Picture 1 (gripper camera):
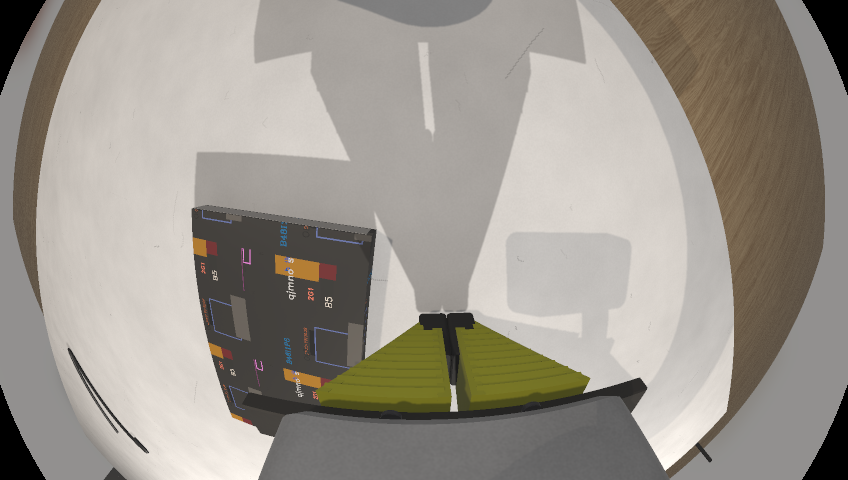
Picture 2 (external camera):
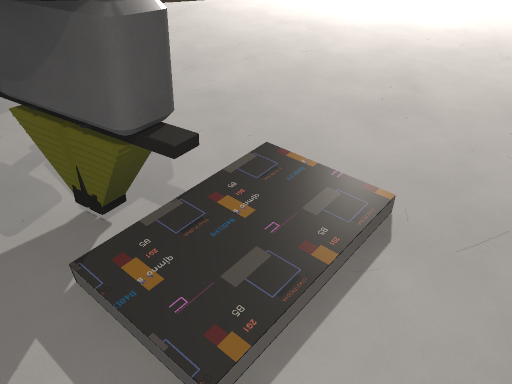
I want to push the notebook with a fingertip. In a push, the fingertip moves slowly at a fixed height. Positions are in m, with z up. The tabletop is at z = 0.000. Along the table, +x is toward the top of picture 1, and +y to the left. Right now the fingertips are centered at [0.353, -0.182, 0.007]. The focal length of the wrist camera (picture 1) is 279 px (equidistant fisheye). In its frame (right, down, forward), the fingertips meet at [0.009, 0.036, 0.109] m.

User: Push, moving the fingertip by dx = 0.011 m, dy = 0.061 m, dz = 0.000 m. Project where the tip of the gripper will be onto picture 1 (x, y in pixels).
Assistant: [297, 300]

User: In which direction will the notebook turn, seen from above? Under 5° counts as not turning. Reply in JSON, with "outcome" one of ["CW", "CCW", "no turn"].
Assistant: {"outcome": "CCW"}

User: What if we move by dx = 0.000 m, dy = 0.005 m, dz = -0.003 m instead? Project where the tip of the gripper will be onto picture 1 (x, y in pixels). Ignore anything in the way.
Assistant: [432, 326]

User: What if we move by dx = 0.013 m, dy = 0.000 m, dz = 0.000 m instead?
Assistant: [446, 300]

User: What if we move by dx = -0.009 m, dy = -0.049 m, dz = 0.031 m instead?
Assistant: [583, 381]

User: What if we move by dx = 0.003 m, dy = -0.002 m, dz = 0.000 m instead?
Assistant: [449, 323]
